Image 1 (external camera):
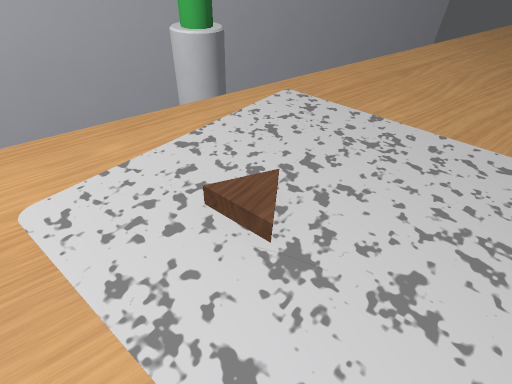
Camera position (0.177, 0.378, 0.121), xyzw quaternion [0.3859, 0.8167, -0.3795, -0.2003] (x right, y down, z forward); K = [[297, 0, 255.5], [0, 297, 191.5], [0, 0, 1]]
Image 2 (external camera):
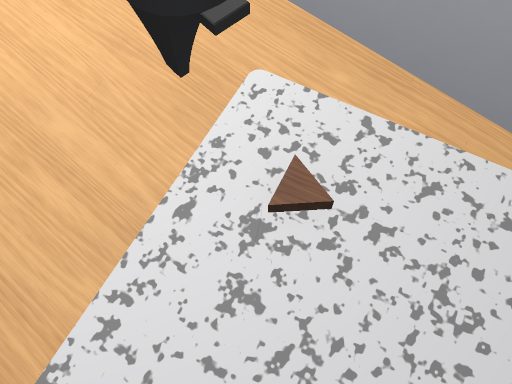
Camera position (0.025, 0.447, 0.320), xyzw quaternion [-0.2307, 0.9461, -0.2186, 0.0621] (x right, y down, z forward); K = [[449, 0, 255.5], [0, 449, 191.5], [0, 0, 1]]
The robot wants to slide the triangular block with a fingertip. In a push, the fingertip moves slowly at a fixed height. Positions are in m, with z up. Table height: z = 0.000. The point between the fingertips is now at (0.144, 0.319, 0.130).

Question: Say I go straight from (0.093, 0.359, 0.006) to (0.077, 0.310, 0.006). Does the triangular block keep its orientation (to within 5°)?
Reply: No.
